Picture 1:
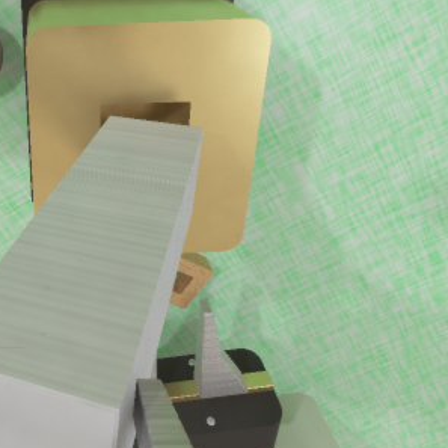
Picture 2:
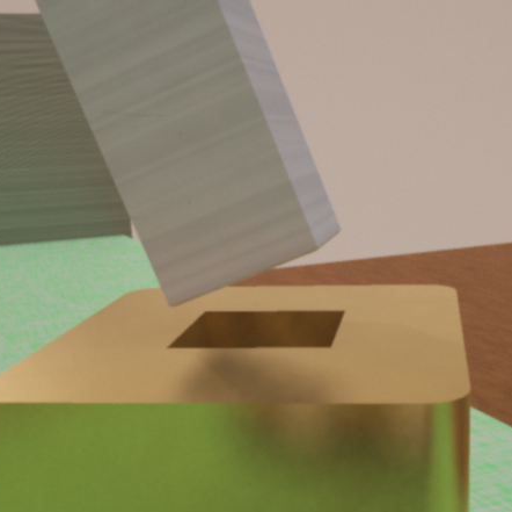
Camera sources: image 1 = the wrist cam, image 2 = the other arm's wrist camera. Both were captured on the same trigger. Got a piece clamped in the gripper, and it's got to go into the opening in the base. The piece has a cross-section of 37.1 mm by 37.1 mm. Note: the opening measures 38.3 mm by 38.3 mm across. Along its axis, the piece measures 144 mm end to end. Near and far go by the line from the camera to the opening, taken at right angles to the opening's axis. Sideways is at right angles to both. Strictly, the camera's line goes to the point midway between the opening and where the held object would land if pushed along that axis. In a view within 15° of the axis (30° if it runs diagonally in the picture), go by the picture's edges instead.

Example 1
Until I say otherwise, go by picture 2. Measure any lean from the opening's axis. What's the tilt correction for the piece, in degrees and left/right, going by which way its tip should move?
20° left
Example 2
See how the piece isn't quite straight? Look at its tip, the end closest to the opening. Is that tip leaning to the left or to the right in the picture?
Right
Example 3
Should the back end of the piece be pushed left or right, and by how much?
Right, 20°
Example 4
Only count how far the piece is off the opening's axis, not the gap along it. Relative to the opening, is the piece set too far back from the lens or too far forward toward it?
Too far forward toward the lens, 1.6 mm.
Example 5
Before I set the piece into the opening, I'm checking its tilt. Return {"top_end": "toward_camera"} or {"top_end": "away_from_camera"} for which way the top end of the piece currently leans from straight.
{"top_end": "away_from_camera"}
